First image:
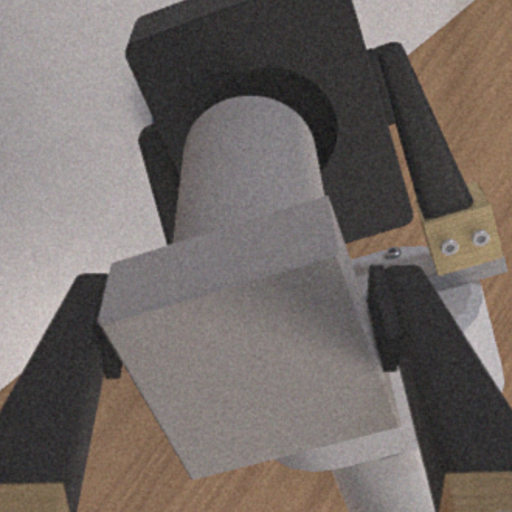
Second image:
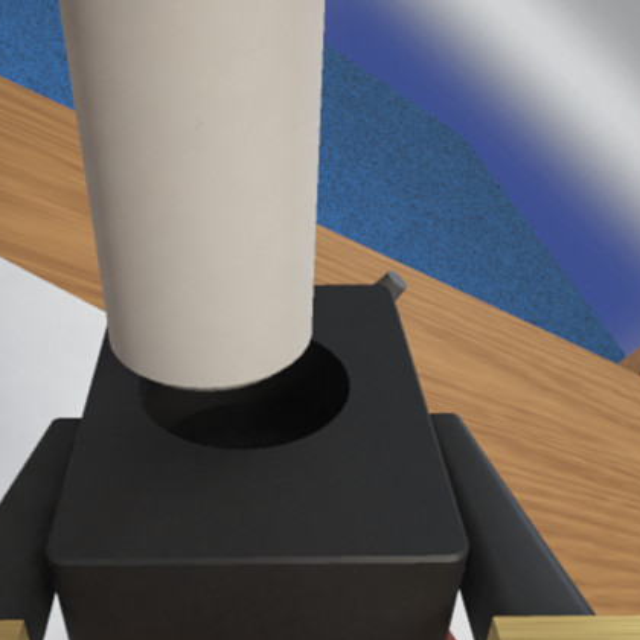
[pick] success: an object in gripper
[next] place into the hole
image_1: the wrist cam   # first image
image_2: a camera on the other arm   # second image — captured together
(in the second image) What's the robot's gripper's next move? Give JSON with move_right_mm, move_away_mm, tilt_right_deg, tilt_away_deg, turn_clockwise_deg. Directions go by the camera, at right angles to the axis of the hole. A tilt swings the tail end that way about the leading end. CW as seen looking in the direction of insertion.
{"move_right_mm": 4.6, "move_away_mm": -0.5, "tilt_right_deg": 0, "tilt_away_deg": 0, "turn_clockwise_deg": 0}
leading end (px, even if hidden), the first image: [249, 153]
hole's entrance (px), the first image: [268, 134]
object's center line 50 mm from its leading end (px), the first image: [254, 288]
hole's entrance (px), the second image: [244, 381]
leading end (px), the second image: [211, 339]
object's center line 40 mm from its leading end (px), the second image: [195, 39]
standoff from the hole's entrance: 7.2 mm
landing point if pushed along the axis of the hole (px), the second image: [213, 380]
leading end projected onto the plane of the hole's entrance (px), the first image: [249, 139]
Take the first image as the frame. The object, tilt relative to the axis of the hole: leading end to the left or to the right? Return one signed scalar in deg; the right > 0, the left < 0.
0
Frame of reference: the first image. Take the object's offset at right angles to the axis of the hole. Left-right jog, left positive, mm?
-4.5 mm
